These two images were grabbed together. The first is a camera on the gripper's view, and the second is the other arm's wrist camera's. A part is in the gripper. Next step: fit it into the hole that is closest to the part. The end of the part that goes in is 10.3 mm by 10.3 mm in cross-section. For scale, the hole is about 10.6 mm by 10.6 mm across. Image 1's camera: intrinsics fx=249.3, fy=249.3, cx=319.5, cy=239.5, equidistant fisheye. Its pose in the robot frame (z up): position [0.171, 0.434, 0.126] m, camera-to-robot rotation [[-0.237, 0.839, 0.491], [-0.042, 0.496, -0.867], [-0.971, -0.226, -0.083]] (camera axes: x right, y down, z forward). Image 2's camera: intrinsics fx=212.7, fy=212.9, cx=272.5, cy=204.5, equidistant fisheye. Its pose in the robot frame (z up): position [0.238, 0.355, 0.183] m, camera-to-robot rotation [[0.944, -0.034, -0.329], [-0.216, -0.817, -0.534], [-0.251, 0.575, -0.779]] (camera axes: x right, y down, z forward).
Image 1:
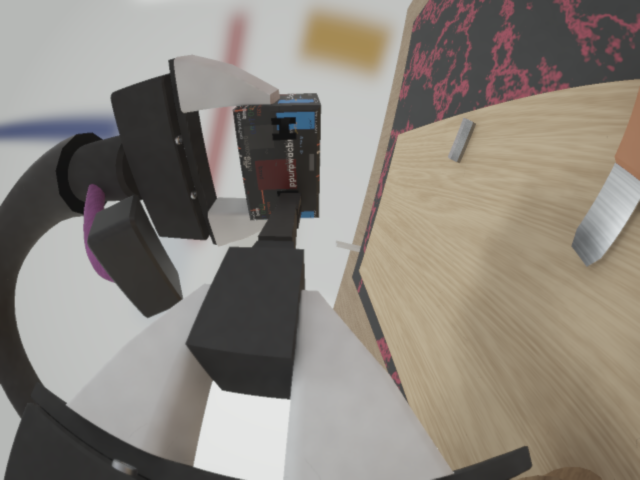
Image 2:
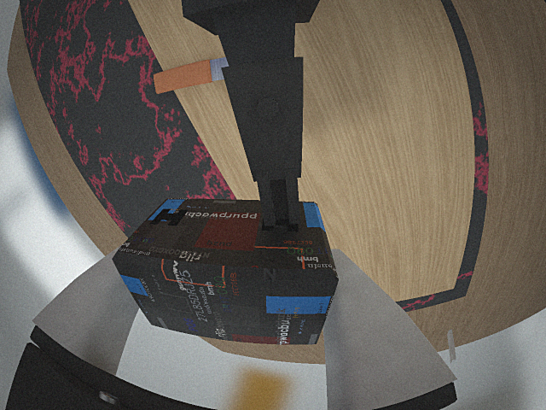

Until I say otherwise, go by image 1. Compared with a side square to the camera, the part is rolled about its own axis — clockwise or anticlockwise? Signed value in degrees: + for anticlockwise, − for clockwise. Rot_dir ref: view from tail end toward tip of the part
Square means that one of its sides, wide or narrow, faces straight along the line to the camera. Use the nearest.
16
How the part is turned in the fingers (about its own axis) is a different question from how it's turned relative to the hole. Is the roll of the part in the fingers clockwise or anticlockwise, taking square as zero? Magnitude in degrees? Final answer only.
0°
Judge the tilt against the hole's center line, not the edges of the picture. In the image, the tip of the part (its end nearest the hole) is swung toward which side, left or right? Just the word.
right
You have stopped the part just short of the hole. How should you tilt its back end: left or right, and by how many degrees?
Right, 6°
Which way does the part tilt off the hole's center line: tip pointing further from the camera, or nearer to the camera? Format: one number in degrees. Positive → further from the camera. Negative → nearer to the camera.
7
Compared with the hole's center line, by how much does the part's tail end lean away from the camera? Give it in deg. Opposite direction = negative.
-7
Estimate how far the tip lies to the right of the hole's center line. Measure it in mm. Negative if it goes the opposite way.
2
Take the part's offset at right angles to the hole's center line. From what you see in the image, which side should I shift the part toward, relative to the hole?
The left
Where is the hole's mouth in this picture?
[288, 199]
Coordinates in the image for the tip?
[291, 201]
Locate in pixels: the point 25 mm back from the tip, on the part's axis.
[284, 228]
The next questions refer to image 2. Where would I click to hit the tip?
[282, 215]
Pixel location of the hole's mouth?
[280, 221]
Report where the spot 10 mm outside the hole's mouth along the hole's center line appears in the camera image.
[281, 191]
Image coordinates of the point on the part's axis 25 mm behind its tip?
[272, 134]
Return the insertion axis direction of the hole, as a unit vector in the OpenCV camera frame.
[-0.01, 0.89, 0.46]
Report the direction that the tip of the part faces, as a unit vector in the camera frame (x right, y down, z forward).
[0.12, 0.84, 0.53]
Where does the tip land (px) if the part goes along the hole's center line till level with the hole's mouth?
[282, 218]
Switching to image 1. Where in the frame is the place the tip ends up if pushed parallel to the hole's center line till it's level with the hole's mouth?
[291, 200]
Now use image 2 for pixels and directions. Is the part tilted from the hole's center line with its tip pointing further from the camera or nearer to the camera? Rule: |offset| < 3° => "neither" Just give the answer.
further
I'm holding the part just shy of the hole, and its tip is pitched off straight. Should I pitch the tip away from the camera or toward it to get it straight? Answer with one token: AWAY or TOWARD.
TOWARD
